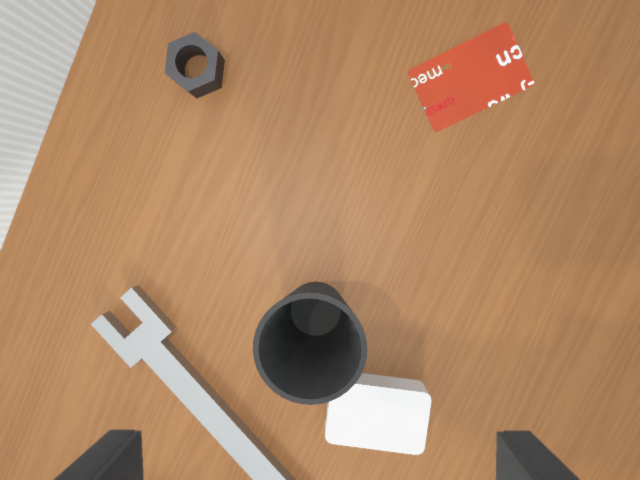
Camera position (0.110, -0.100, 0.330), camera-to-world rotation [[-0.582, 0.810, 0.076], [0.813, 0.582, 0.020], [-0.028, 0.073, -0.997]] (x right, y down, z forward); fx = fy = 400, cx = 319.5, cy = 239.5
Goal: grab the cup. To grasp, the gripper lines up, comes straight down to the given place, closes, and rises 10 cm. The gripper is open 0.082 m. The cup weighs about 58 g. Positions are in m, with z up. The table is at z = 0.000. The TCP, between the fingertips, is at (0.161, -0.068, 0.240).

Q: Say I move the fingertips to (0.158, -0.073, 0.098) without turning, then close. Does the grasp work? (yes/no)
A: no

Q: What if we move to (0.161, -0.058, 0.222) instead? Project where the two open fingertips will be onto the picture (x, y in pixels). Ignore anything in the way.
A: (203, 448) and (497, 449)

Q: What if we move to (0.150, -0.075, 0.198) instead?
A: (204, 350) and (447, 349)
